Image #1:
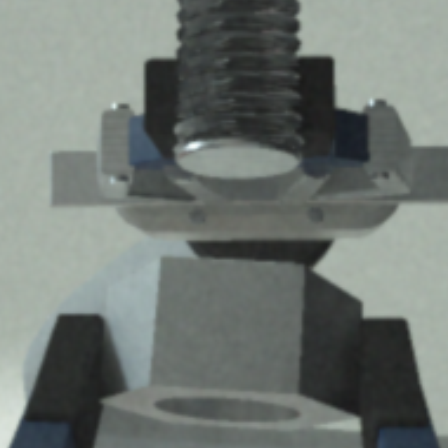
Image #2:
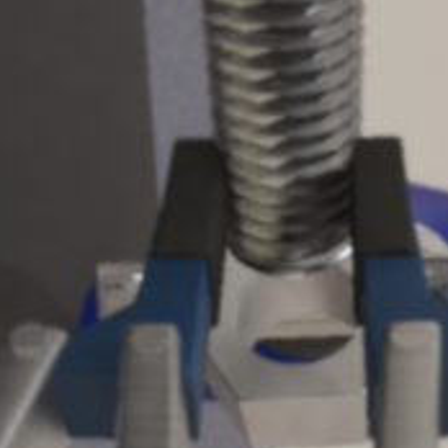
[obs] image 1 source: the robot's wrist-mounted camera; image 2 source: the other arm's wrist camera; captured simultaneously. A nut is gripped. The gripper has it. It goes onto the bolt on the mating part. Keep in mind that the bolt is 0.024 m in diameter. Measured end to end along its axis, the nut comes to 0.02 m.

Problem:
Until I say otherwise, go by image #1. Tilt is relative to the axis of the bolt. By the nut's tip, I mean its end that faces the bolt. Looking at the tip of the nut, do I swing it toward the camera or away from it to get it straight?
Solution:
Toward
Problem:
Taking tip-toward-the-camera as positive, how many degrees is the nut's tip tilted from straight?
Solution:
-8 degrees
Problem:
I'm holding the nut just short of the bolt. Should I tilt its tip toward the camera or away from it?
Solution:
Toward the camera.
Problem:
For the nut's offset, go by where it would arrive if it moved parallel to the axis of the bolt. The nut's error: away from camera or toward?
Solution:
Toward the camera.
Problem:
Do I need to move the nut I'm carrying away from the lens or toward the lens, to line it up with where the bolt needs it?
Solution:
I need to move it away from the lens.
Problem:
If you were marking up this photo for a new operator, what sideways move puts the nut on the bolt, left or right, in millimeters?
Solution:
Right, 0.7 mm
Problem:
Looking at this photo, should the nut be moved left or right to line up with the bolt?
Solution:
It should be moved right.
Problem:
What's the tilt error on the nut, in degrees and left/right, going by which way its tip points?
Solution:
4° right
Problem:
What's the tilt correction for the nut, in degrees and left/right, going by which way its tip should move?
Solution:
4° left
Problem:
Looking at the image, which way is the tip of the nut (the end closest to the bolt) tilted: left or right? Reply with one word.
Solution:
right
